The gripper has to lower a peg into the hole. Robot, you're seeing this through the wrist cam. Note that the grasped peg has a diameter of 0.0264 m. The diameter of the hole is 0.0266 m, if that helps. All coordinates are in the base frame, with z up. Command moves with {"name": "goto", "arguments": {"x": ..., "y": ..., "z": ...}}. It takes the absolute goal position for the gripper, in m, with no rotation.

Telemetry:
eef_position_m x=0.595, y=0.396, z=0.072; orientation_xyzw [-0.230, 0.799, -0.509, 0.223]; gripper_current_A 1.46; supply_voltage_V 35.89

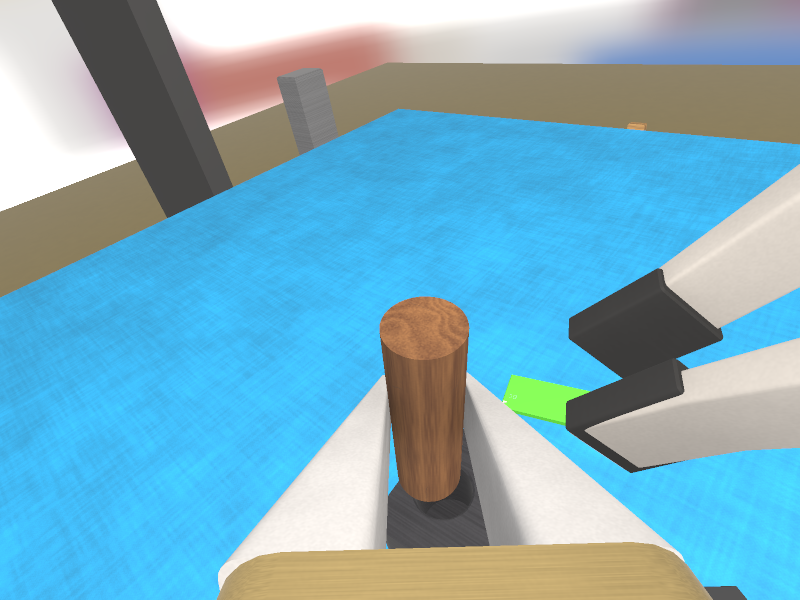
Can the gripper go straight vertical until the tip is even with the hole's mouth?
{"name": "goto", "arguments": {"x": 0.595, "y": 0.396, "z": 0.052}}
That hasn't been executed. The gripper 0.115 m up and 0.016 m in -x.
{"name": "goto", "arguments": {"x": 0.579, "y": 0.396, "z": 0.187}}
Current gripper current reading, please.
1.46 A
